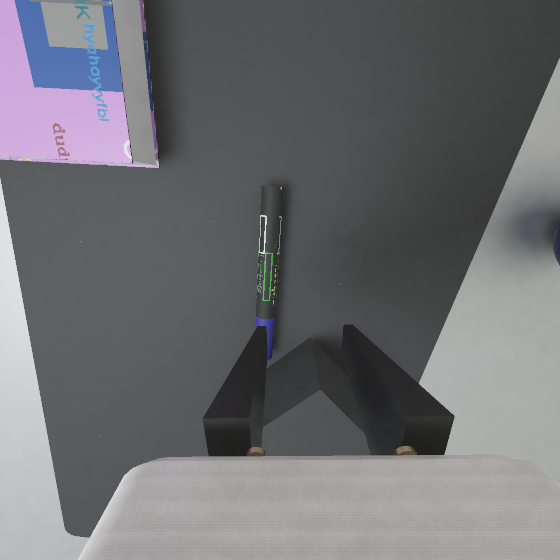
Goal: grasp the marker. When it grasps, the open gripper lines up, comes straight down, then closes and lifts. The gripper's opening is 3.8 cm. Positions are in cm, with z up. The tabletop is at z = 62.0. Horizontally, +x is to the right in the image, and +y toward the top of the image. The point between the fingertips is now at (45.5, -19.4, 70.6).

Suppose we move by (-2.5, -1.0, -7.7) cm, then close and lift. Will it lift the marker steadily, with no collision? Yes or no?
Yes

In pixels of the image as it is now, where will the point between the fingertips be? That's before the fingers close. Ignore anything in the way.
(265, 296)
